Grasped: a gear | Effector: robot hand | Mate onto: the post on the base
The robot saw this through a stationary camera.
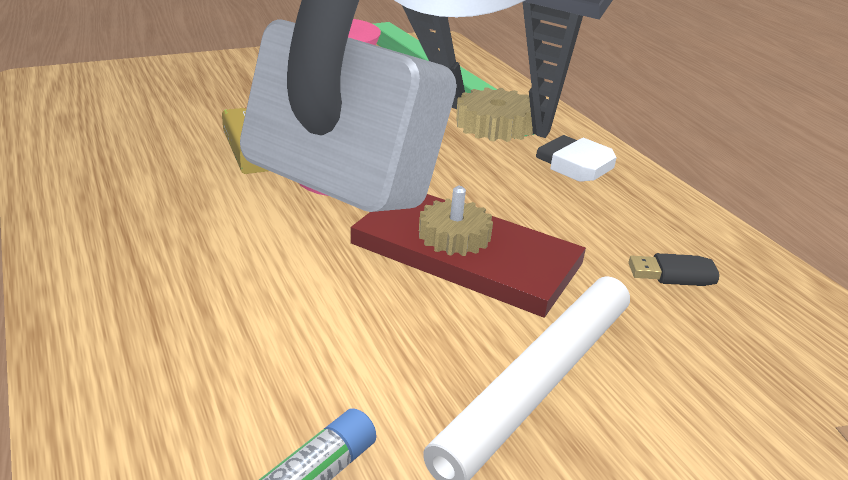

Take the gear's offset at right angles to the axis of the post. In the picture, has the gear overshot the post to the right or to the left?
It has overshot to the right.
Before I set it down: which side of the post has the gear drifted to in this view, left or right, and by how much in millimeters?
Right, 12.3 millimeters
